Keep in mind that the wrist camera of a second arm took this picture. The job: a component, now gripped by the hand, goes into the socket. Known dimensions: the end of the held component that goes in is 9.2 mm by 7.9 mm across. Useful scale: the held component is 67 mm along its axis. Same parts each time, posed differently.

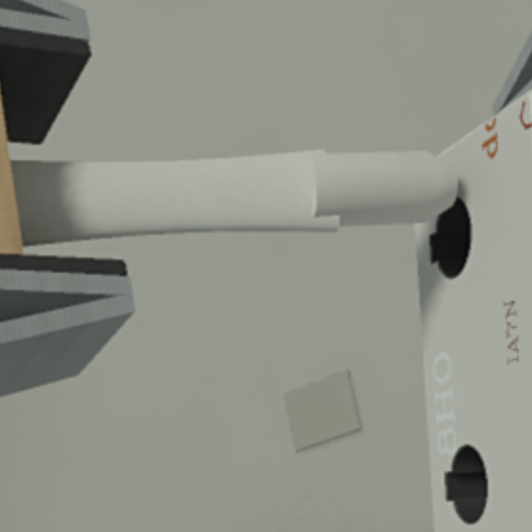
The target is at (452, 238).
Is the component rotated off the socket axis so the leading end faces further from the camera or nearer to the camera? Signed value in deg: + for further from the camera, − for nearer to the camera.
0.9
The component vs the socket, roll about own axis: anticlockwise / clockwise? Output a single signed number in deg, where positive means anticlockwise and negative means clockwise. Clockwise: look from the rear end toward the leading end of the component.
13.6
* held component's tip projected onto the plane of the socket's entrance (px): (463, 186)

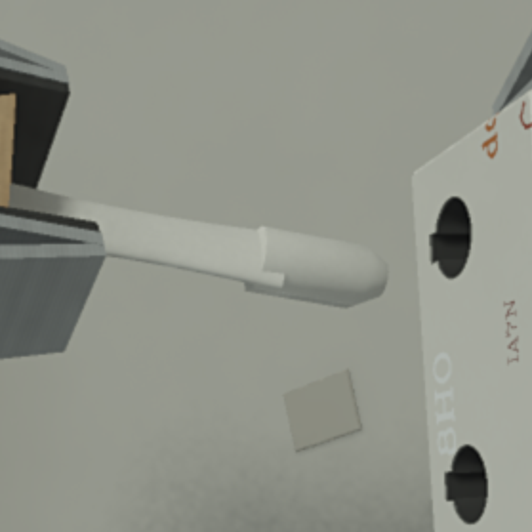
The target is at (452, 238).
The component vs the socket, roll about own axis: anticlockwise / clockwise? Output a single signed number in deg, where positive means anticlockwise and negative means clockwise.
32.9
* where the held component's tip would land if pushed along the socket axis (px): (384, 279)

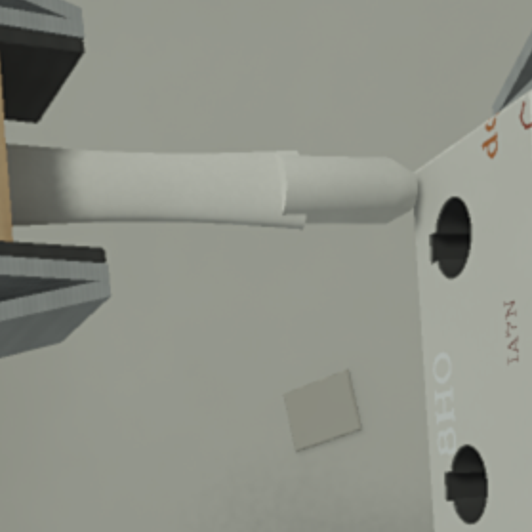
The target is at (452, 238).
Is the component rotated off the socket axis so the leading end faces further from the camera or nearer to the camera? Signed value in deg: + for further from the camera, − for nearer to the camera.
0.2
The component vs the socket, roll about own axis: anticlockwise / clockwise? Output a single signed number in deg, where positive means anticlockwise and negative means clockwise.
8.2
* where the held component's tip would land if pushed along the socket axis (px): (416, 191)

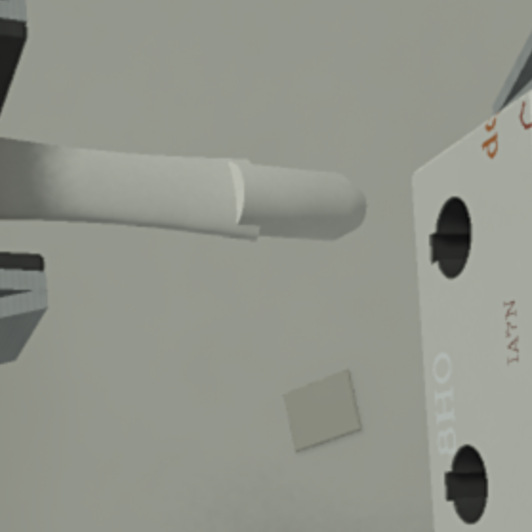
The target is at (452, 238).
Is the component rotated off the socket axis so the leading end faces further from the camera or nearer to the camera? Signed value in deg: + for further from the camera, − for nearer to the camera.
11.2
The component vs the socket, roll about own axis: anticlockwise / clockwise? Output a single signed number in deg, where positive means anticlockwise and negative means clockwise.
9.7
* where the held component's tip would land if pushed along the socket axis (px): (424, 209)

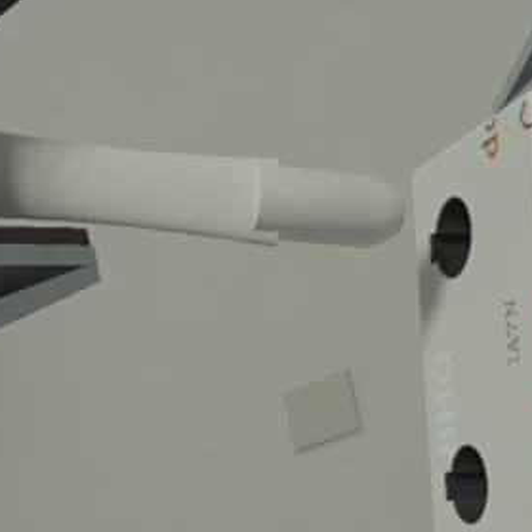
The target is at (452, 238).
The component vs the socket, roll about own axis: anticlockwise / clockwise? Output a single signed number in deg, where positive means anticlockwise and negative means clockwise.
3.4
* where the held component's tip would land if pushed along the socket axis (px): (462, 215)
